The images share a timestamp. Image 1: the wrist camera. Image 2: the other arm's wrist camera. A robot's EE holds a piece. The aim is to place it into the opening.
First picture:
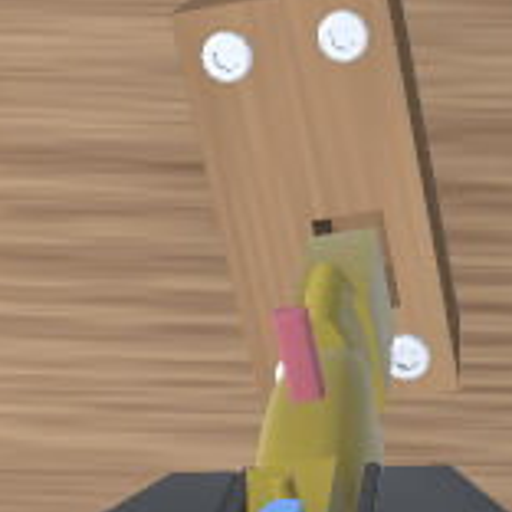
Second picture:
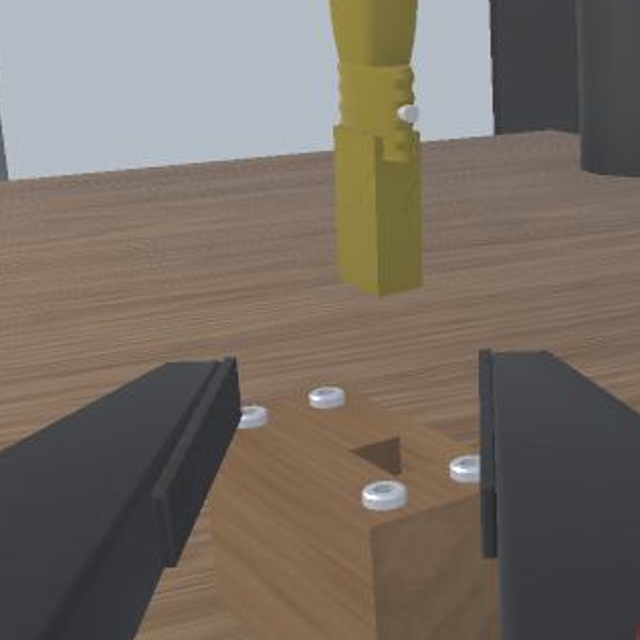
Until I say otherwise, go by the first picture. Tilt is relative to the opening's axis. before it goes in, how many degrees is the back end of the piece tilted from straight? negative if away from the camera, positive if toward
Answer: -4°

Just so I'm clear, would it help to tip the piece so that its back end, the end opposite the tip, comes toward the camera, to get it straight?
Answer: Yes

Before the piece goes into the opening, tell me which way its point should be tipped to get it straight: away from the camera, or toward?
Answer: Away

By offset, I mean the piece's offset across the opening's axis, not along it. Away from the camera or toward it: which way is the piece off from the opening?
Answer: toward
